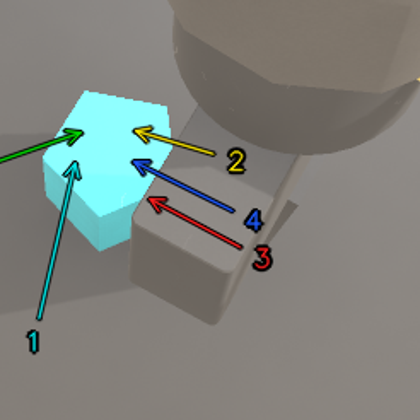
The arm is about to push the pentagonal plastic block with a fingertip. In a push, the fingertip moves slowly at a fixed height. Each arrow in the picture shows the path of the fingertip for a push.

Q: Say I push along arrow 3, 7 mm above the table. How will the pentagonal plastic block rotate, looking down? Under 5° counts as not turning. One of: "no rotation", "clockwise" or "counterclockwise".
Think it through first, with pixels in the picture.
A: The push goes from [240, 247] to [150, 199].
In the picture, it goes mostly left.
The center of mass is at [113, 170]. Projected to the push's height, it's at [113, 181].
The push's line passes through the center of mass.
Pushing left, through the center of mass, slides it with almost no turn.
Answer: no rotation
